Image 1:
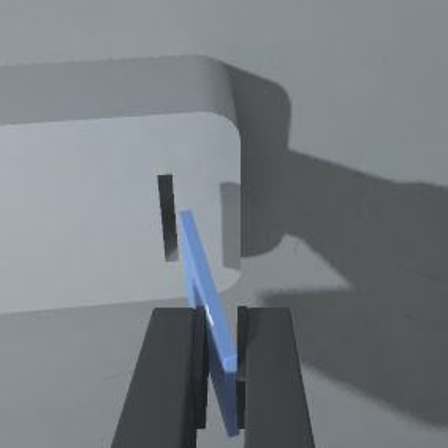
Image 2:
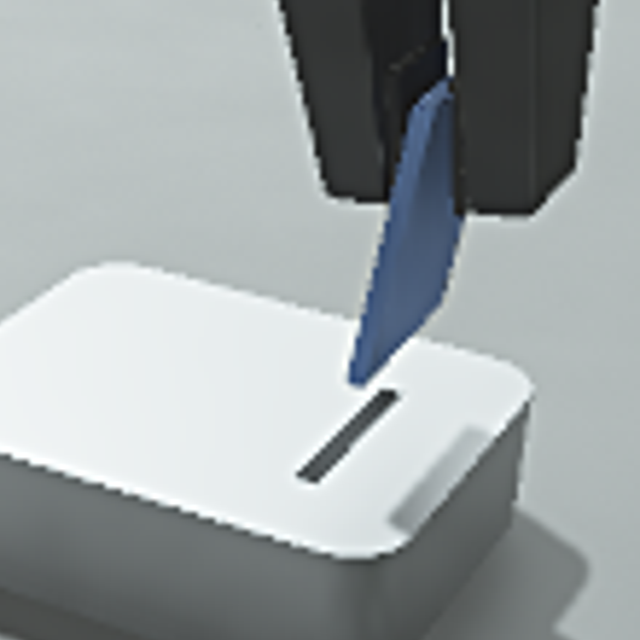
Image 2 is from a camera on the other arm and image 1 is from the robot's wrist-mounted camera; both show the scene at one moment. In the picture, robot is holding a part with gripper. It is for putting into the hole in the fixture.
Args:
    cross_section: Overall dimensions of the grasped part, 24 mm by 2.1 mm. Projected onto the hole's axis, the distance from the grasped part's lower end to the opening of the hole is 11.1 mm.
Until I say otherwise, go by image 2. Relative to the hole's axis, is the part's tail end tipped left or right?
right

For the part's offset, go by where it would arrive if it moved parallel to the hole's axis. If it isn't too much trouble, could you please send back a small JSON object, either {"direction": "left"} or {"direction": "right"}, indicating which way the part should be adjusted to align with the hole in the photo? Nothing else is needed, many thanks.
{"direction": "left"}

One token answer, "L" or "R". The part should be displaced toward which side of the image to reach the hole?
L

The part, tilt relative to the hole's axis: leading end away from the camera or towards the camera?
away

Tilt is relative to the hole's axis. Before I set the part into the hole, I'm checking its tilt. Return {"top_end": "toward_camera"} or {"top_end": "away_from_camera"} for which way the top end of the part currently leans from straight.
{"top_end": "toward_camera"}
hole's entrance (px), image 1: (168, 220)
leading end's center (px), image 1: (188, 254)
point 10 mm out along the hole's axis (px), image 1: (171, 258)
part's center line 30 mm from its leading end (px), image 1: (229, 389)
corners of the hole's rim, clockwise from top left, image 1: (157, 175), (172, 174), (179, 261), (165, 262)
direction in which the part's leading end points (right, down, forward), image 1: [-0.28, -0.70, 0.66]
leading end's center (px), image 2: (395, 343)
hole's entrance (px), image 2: (350, 433)
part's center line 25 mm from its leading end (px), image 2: (449, 134)
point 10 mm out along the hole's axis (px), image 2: (359, 351)
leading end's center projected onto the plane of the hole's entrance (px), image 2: (385, 434)
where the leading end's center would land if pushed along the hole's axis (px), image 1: (185, 211)

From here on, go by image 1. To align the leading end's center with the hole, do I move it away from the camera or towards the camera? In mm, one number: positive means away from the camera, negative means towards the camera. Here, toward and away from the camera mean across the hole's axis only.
2.1
